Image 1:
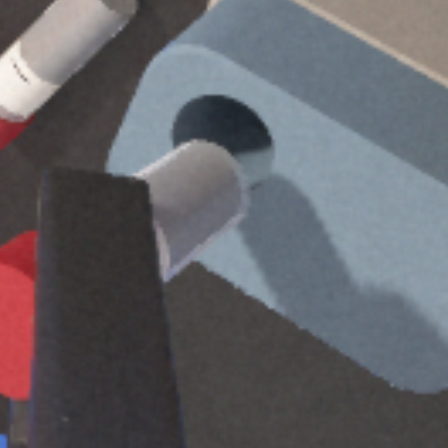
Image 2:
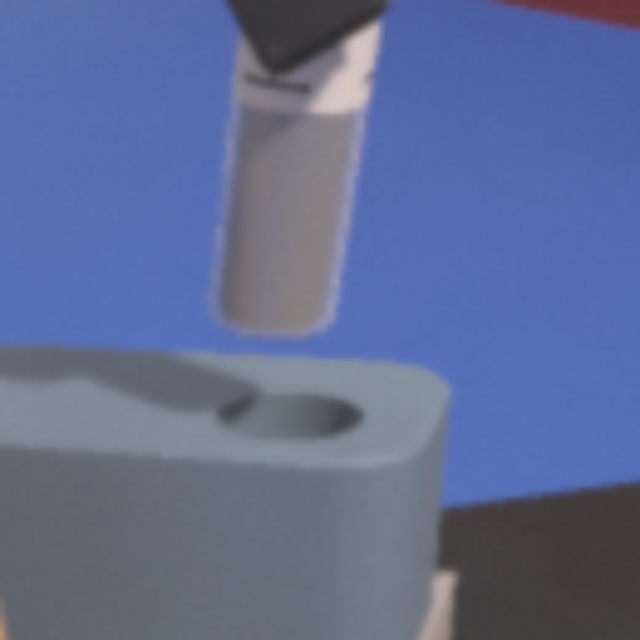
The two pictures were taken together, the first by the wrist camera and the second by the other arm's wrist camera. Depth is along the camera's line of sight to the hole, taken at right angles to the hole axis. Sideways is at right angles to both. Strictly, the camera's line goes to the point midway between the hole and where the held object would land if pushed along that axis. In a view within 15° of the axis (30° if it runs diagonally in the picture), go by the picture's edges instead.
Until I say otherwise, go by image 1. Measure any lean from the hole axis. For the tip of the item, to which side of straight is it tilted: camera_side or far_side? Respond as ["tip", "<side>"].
["tip", "far_side"]
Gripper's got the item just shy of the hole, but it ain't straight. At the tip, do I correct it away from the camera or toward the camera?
Toward
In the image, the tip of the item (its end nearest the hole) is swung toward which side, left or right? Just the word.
right
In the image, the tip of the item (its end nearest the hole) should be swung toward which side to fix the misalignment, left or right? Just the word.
left
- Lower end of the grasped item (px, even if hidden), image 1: [209, 184]
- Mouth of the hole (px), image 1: [222, 144]
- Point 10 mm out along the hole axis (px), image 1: [198, 170]
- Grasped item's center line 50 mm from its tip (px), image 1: [32, 311]
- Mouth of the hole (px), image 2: [289, 416]
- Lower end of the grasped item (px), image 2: [269, 320]
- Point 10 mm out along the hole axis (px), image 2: [292, 338]
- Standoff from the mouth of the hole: 12 mm
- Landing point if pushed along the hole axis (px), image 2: [266, 416]
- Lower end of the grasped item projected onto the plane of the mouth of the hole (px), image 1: [237, 151]
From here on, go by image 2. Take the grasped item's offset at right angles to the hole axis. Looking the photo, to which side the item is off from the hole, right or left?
Left
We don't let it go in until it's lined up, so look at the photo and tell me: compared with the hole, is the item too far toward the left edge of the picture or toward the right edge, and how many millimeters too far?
Toward the left edge, 3 mm
